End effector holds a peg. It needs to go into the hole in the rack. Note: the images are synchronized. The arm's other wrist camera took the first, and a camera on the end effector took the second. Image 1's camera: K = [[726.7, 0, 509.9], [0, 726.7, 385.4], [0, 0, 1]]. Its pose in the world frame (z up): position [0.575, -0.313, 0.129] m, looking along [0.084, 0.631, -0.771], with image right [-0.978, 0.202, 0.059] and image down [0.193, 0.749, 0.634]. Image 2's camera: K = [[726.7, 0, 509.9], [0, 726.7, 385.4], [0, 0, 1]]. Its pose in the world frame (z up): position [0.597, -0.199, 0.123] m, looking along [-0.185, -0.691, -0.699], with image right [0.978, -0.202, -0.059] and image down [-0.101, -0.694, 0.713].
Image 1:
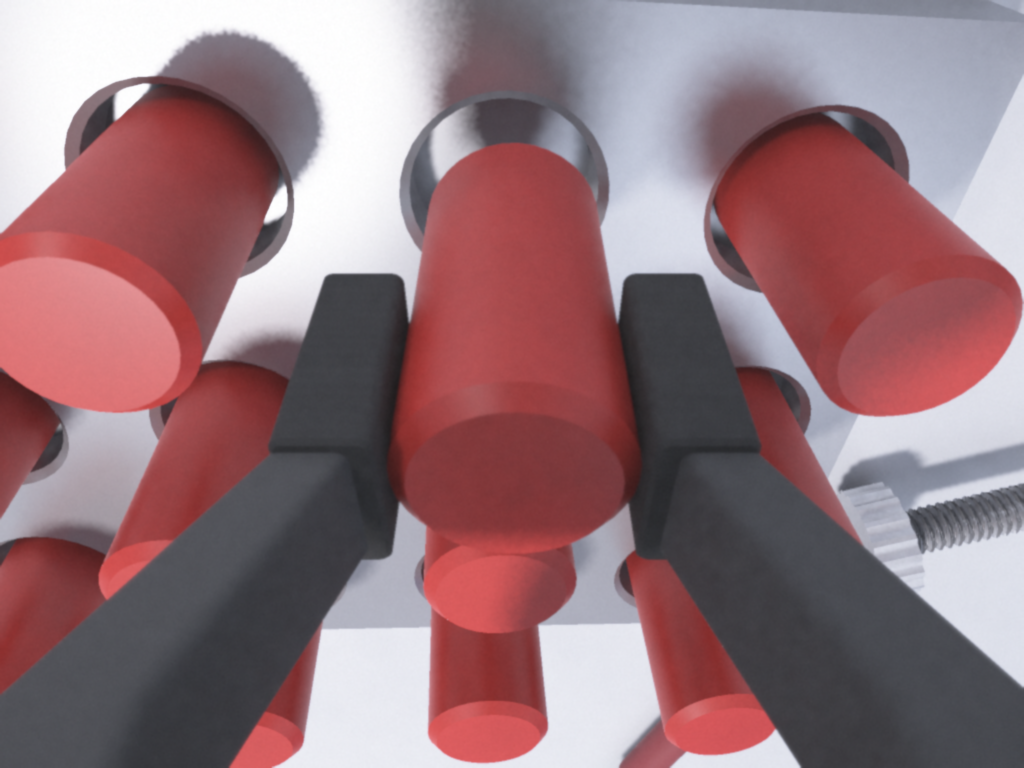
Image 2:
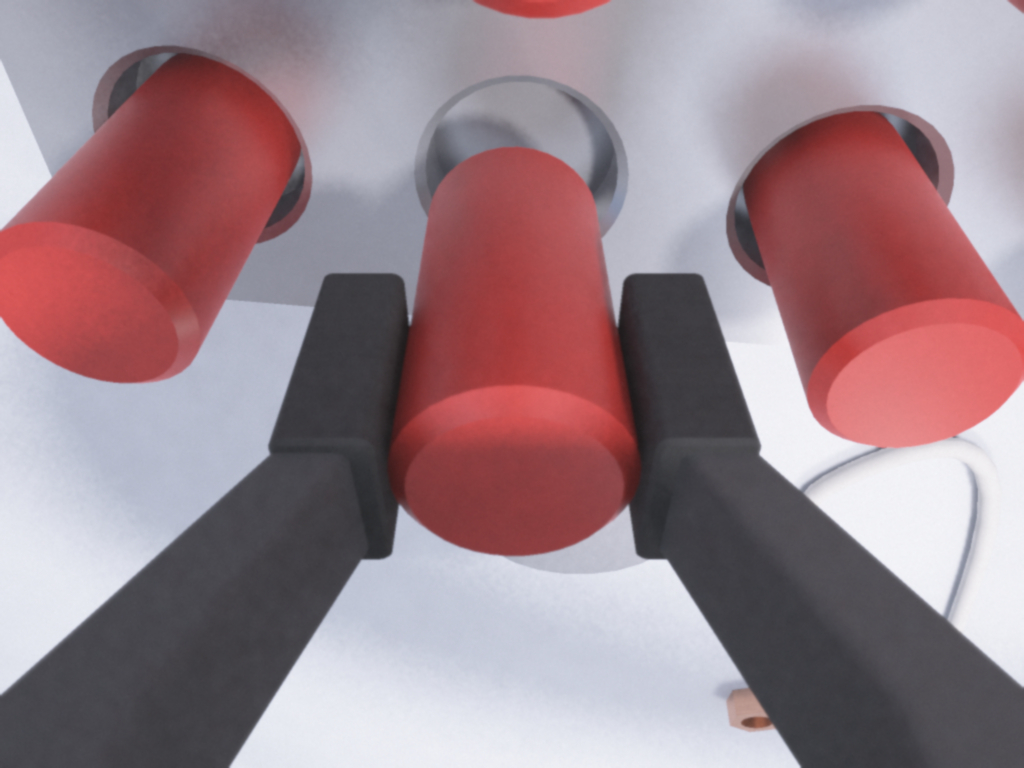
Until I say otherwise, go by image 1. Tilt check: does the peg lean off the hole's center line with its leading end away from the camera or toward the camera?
Toward
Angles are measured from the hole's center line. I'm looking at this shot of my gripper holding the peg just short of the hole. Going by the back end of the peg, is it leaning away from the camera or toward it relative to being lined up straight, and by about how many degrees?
Away from the camera, 2.7°
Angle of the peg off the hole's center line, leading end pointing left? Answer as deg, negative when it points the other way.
-3.7
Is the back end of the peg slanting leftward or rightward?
It slants leftward.
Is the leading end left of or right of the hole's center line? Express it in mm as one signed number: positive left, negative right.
-0.9
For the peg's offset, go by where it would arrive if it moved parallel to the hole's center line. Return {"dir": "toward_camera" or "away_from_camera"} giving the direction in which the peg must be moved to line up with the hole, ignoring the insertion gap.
{"dir": "away_from_camera"}
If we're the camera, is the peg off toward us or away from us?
toward us
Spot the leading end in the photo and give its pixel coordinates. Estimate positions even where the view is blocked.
(513, 217)
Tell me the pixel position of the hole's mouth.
(505, 198)
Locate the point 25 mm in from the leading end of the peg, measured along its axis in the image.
(513, 314)
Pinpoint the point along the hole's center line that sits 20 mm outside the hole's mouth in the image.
(512, 258)
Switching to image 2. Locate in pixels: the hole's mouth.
(520, 182)
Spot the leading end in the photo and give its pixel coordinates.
(512, 221)
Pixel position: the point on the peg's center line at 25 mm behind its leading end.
(513, 317)
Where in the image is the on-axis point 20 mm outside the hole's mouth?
(513, 253)
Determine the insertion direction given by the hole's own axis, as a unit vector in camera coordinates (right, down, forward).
[0.06, -0.71, 0.70]
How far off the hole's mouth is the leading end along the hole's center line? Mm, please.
9.6 mm
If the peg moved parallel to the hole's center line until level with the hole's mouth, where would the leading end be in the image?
(516, 189)
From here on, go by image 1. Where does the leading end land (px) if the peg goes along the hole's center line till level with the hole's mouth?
(509, 191)
